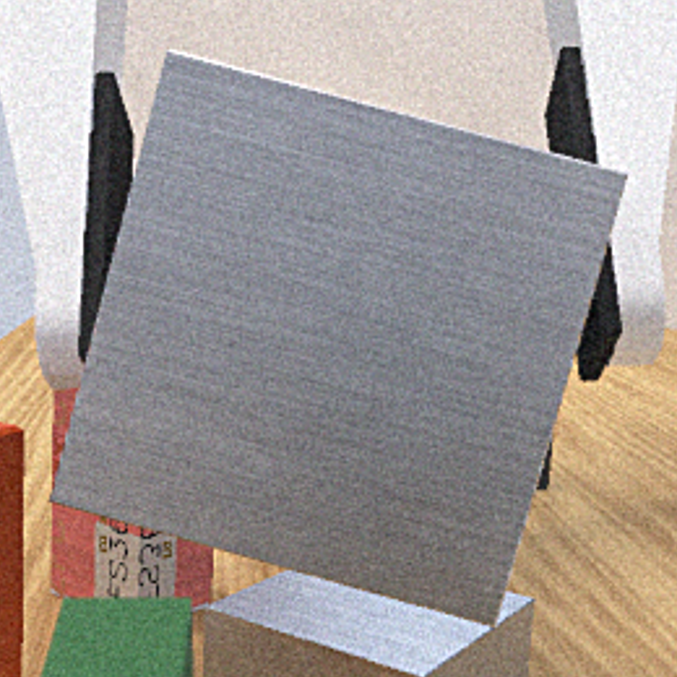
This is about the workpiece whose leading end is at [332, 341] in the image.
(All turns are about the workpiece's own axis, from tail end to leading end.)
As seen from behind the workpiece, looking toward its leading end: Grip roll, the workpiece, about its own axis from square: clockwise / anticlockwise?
Anticlockwise

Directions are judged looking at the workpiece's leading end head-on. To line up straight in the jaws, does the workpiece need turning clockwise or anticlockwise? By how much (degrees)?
Anticlockwise, 18 degrees
